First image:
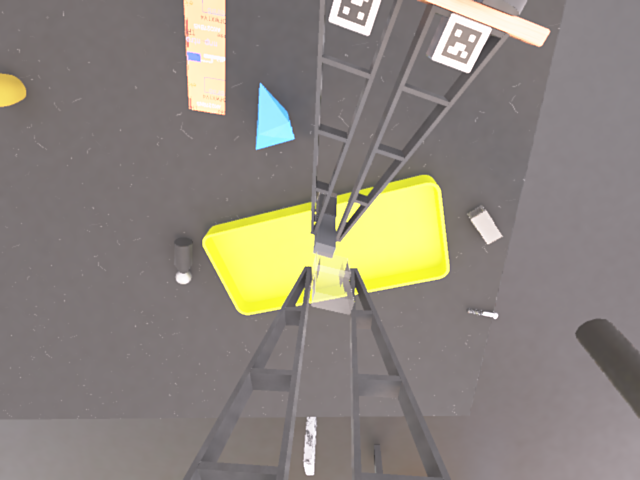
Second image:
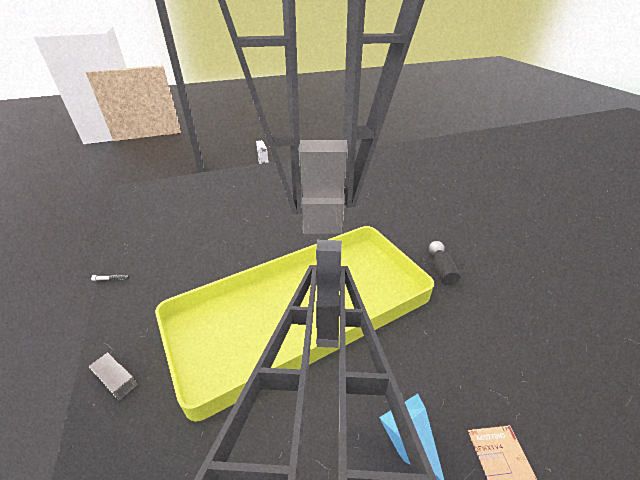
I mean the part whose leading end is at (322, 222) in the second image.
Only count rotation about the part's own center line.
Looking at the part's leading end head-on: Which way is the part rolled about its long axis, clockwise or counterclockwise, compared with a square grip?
Counterclockwise
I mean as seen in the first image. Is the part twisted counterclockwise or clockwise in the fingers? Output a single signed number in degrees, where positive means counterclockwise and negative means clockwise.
-13
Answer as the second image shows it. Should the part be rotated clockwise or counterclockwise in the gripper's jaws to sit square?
Counterclockwise
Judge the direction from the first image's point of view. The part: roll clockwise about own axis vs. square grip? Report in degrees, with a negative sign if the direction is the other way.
+13
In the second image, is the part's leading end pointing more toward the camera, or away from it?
Away
